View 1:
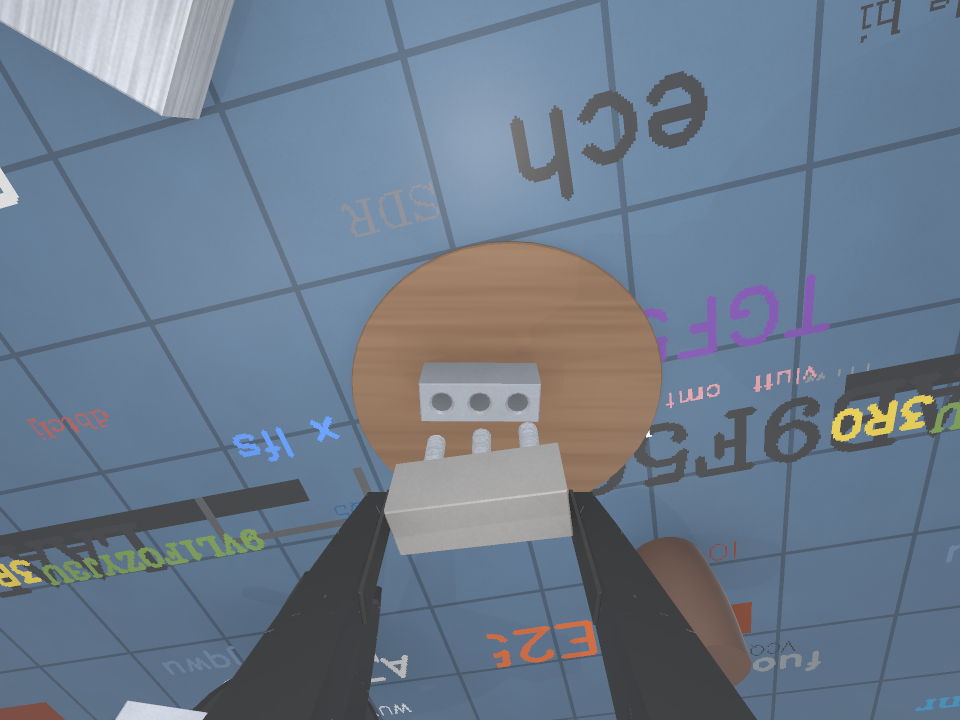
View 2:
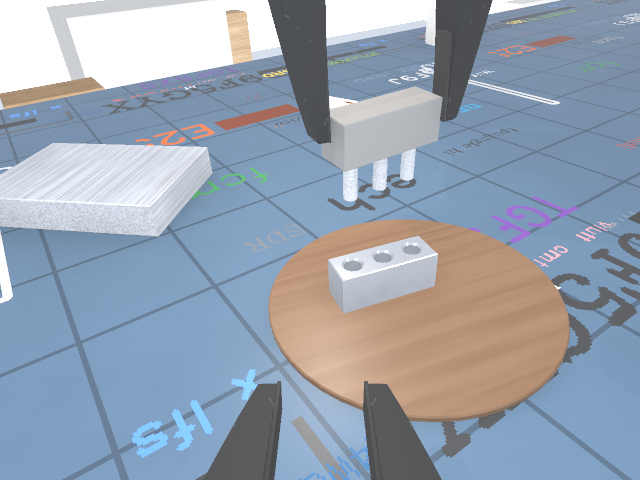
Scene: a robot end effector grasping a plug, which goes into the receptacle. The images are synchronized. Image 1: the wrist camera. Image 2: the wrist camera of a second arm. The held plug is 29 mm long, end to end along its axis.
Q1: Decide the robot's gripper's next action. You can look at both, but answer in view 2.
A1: Tilt the plug's rear end 3.0° to the far side, pivoting on its leading end. Roll it 10.6° clockwise, as seen from its rear end. Shift the plug 1.9 mm right and 5.2 mm to the near side. Then push it straight in.
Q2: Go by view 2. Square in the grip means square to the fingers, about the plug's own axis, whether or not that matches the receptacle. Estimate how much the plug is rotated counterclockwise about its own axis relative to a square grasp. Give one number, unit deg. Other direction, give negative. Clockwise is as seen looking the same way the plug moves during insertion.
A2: 10.6
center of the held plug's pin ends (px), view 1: x=481, y=435
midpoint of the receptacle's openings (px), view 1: x=479, y=403
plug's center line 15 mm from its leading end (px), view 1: x=480, y=476
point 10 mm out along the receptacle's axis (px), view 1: x=479, y=421
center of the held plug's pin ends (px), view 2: x=379, y=187
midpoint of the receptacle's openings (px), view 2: x=382, y=256
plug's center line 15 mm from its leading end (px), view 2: x=381, y=146
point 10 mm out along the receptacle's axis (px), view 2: x=383, y=233
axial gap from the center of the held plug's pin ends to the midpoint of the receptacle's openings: 25.4 mm
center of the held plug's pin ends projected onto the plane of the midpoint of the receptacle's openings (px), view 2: x=377, y=247
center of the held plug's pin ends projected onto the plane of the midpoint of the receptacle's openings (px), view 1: x=482, y=388
